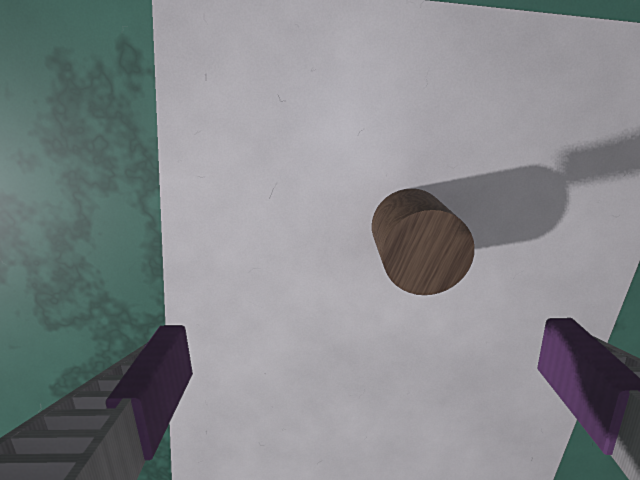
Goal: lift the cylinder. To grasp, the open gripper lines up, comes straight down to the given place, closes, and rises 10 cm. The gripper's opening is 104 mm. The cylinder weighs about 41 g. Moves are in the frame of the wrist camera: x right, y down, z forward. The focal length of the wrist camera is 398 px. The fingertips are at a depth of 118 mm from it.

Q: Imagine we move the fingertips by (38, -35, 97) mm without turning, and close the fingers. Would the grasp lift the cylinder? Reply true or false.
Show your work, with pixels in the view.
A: Open fingertips: (317, 237) and (510, 232)
Their height above the table: 18 mm
Way in: clear.
The fingers overlap it by 29 mm from their tips.
Width at the pads: 42 mm
Once gripped, the pads press on it head-on.
Weight: about 41 g
Center of mass: (417, 238), 1 mm horizontally from the middle of where it's gripped
The pads can hold that.
Answer: true
